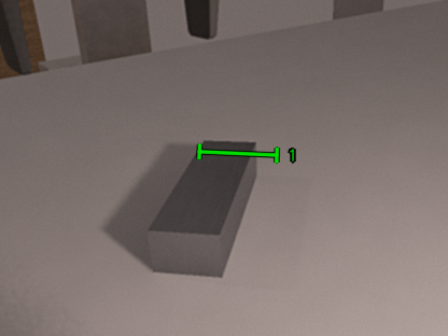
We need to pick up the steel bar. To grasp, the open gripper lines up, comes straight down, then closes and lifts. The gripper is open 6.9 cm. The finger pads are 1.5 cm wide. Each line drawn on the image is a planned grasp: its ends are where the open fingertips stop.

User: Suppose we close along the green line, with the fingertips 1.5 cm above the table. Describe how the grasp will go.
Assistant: The fingers miss it, and close on air.
